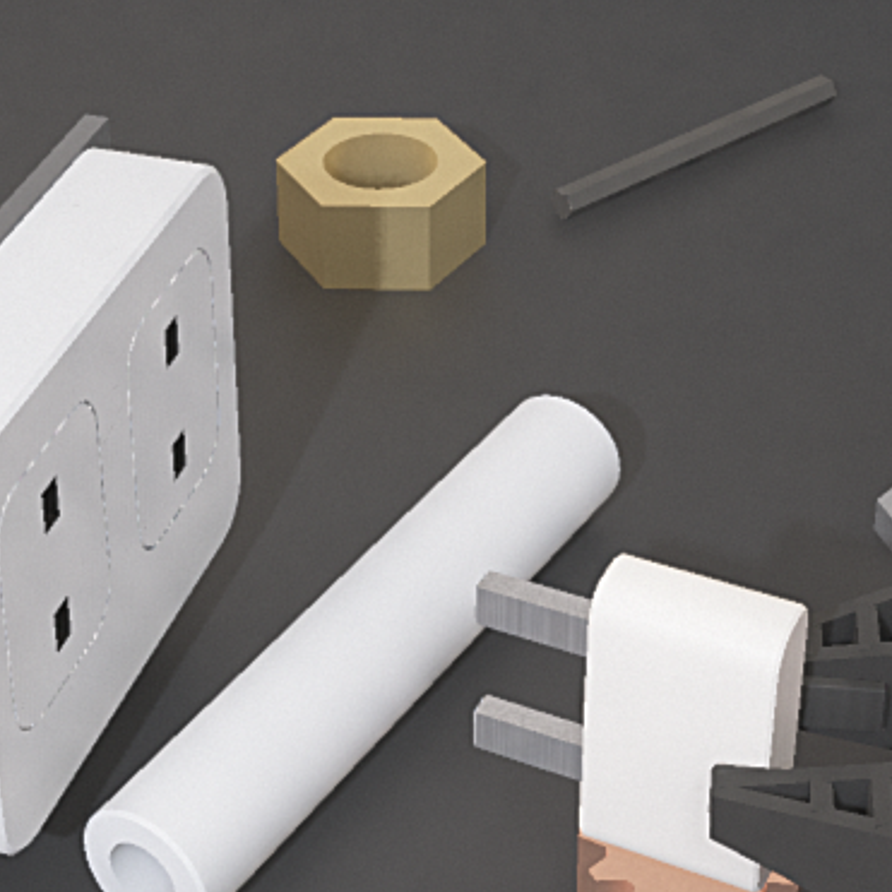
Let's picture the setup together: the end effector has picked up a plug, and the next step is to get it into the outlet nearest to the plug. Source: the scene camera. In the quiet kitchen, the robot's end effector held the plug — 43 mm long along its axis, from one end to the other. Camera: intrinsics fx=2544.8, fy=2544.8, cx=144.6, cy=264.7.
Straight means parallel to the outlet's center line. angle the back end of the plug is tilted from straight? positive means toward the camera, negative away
+5°

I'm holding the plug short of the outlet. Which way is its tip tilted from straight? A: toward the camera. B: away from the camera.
B

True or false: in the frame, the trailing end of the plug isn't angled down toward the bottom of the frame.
False

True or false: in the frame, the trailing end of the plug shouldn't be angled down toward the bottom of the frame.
True
